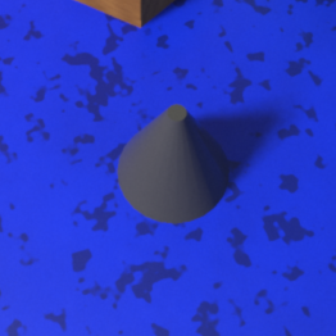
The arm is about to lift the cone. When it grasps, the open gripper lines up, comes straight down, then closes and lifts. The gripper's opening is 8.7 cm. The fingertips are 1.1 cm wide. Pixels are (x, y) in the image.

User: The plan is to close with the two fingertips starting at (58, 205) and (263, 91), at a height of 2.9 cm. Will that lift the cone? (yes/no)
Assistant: yes
